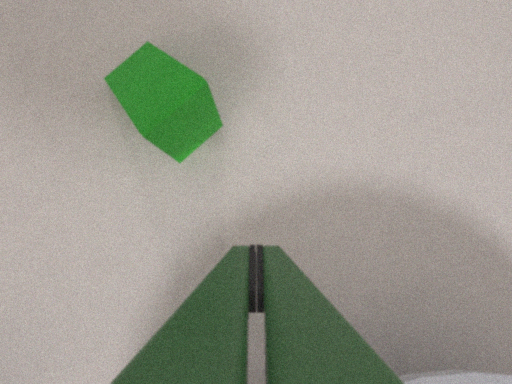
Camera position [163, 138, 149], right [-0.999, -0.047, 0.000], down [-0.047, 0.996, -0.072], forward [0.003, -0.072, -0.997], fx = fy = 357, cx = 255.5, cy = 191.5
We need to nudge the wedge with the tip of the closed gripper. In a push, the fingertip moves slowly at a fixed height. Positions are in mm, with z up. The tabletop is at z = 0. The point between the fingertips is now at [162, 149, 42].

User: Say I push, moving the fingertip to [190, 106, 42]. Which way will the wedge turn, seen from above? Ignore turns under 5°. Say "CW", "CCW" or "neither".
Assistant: neither
